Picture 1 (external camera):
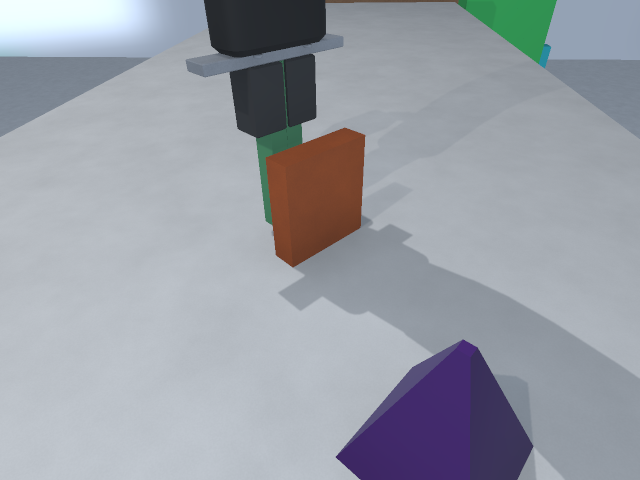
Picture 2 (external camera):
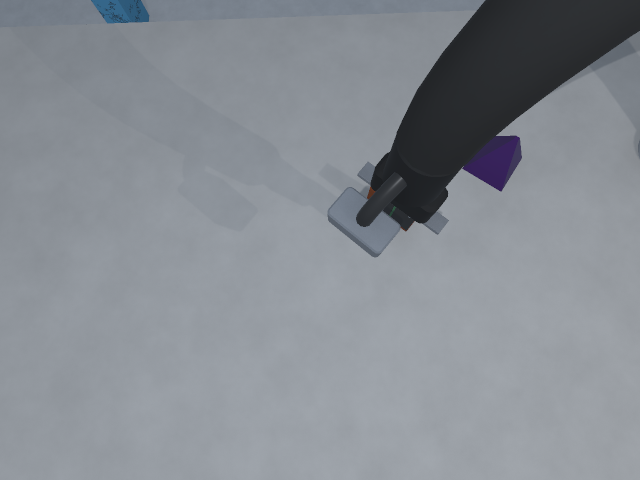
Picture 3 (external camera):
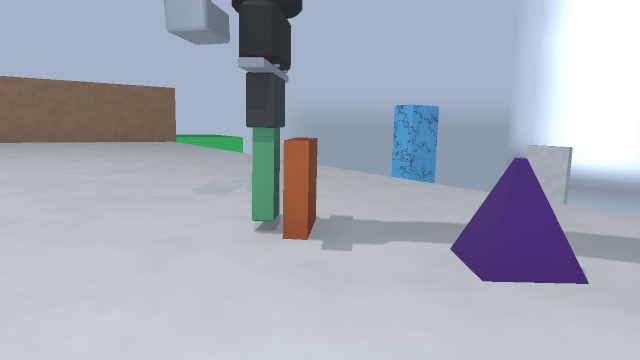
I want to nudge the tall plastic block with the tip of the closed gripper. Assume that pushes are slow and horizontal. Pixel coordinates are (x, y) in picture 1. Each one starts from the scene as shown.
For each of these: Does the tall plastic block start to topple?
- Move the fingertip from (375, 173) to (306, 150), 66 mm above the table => Yes.
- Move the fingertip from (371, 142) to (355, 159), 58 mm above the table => No.
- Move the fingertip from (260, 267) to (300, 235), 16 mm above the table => No.
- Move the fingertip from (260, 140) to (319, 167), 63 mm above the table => Yes.
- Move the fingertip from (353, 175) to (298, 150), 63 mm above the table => Yes.
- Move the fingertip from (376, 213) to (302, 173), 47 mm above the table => Yes.
